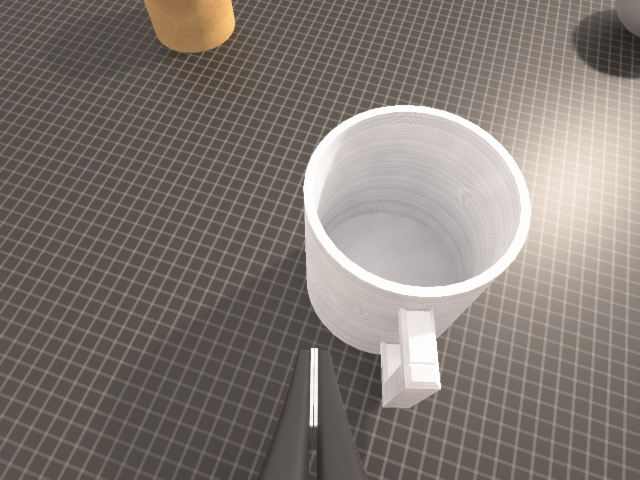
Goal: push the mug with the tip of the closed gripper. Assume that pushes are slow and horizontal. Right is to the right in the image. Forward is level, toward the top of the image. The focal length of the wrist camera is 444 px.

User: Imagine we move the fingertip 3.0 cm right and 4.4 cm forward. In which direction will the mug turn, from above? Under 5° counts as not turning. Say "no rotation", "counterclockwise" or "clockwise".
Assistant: no rotation
